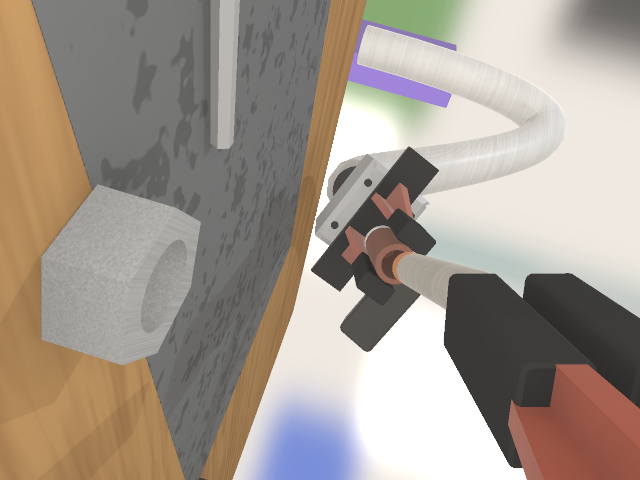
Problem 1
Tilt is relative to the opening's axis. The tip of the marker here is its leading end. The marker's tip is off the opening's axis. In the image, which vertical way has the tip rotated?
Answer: Down
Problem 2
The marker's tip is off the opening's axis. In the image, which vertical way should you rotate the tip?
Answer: Up
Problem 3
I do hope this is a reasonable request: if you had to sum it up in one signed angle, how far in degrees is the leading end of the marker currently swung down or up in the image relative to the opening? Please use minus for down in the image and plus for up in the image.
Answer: -11°
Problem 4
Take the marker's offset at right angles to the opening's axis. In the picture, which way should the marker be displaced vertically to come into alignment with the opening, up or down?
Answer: Down
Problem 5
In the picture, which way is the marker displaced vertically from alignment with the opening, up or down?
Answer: Up
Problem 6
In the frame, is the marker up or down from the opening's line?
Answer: It's up from the line in the frame.
